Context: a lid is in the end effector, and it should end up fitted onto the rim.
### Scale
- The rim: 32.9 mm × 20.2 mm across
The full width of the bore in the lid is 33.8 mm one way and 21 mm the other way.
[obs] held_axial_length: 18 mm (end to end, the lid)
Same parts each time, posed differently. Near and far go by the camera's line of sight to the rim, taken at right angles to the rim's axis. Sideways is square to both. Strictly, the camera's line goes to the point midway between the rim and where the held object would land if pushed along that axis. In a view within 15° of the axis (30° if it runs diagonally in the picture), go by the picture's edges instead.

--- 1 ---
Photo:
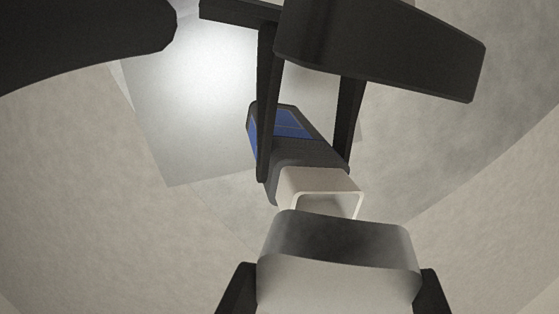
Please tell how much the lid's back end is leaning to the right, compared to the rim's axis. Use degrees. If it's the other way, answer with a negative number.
-21

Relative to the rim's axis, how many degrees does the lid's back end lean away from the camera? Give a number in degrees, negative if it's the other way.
-16

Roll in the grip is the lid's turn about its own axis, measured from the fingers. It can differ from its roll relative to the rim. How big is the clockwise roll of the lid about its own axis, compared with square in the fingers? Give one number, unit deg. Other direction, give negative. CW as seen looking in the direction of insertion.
9

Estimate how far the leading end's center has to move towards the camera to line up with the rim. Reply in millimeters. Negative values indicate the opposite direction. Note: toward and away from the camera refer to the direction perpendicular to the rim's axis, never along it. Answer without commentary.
-18

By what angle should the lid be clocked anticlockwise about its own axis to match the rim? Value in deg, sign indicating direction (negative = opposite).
-5

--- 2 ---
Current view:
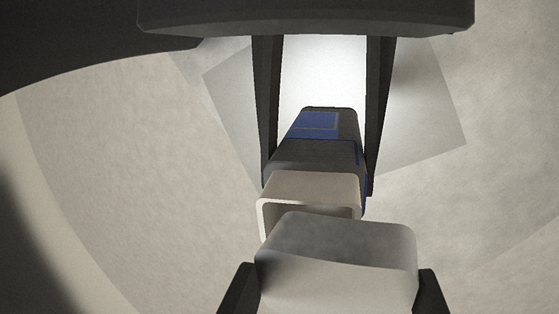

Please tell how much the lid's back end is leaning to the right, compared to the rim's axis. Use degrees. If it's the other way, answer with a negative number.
-10

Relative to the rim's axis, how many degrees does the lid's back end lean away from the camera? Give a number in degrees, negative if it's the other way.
-1

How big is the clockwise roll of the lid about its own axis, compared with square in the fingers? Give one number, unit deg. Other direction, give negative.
0

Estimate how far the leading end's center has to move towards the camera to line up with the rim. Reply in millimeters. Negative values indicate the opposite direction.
0

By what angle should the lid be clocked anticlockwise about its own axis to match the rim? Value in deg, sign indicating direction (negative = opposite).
0

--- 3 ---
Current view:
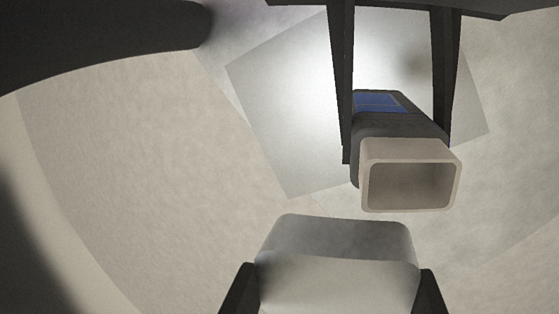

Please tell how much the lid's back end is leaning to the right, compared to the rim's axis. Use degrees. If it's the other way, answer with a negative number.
-2

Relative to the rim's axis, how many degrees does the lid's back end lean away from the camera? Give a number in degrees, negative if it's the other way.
-6

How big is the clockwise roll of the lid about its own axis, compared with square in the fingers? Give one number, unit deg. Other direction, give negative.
1

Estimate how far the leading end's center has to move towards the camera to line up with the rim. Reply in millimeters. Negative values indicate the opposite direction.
8

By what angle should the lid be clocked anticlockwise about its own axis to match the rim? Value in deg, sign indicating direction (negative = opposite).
1

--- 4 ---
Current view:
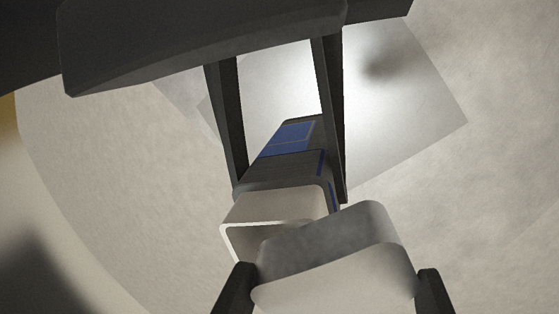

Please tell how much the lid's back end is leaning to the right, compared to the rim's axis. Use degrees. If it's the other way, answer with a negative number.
8

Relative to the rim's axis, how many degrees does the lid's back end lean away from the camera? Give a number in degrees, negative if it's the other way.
-2

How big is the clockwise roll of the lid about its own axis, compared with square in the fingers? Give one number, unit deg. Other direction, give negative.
-26

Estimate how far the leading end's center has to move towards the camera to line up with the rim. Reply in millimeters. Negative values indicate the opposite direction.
-8

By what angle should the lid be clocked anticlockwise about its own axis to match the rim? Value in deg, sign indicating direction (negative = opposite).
-14

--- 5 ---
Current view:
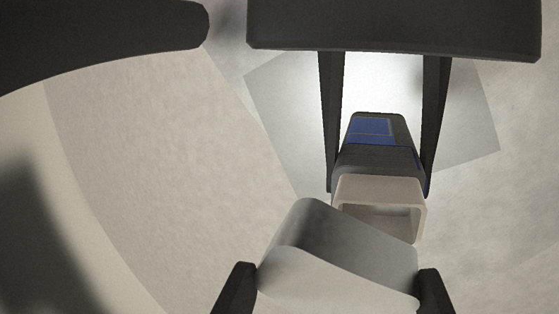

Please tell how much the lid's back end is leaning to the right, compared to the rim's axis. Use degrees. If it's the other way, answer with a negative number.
-2

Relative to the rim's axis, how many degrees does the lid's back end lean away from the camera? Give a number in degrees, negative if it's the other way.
5

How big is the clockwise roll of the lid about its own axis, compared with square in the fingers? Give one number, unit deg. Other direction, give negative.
27

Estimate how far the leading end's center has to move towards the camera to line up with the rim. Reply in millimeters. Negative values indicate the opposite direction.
-5

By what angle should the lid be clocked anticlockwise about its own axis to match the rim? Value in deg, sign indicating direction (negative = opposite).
28

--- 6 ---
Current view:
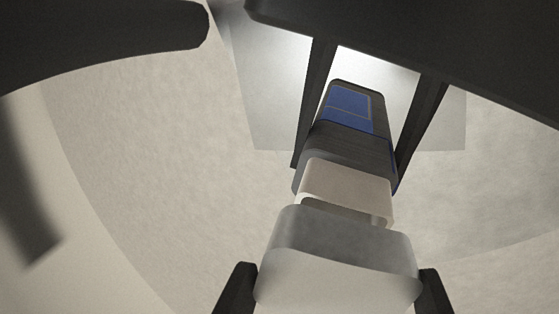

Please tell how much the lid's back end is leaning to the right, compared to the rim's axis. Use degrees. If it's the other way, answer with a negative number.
3

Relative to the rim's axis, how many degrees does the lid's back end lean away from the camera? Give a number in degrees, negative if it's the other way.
-9

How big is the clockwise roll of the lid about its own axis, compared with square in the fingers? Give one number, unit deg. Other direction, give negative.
18

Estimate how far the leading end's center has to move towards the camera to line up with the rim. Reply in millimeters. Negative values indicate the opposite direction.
-3

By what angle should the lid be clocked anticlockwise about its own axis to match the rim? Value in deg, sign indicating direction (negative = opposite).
1

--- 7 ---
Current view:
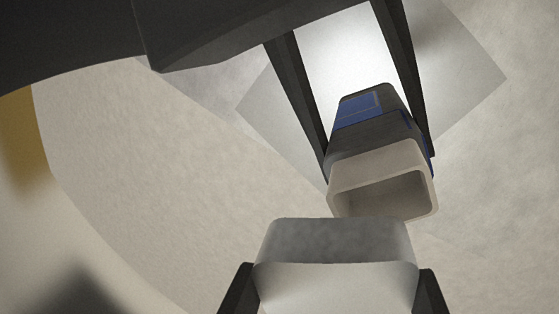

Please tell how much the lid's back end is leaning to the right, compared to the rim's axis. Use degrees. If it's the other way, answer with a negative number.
3

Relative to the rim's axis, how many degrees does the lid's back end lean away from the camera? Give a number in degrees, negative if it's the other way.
-3

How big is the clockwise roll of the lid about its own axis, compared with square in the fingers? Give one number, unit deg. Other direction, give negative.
-4

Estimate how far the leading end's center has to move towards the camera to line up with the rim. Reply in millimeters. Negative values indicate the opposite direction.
8

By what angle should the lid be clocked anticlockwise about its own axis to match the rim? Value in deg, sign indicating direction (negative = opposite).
18

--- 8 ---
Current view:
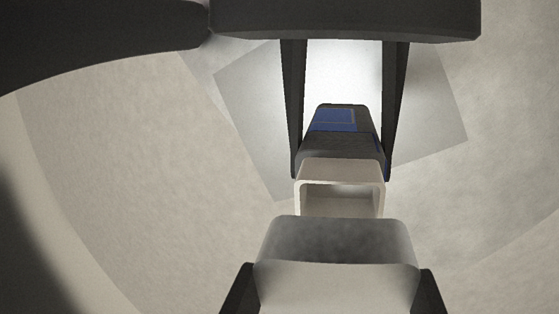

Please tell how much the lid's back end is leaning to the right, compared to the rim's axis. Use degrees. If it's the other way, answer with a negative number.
0

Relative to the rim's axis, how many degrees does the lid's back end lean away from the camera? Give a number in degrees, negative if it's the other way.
0

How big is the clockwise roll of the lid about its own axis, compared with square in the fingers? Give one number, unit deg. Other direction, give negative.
0

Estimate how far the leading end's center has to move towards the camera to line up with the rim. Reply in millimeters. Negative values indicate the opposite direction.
0

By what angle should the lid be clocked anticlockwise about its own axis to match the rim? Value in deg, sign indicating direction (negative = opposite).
0
